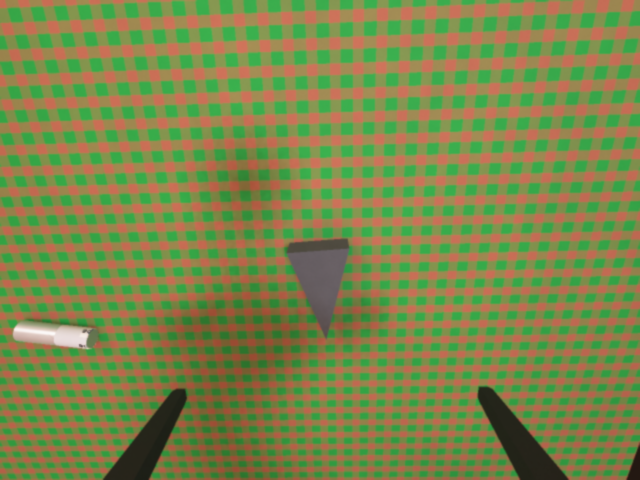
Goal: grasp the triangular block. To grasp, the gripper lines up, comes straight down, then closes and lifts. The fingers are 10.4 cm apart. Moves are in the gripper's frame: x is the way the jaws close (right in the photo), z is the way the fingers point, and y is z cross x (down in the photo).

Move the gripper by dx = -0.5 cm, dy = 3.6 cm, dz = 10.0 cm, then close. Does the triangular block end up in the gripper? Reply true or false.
true

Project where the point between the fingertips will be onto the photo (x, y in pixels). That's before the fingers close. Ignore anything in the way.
(322, 323)

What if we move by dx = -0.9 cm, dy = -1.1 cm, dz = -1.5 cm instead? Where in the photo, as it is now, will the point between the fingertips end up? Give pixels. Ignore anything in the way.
(302, 400)

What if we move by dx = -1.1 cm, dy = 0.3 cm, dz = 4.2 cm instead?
(306, 332)

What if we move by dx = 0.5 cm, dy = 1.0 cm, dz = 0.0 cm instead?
(343, 413)

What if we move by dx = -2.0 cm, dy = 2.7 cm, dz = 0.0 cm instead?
(280, 449)

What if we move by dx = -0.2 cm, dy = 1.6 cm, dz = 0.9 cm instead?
(326, 408)

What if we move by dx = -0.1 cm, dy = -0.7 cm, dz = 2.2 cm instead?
(326, 338)

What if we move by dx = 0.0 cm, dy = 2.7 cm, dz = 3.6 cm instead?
(330, 382)
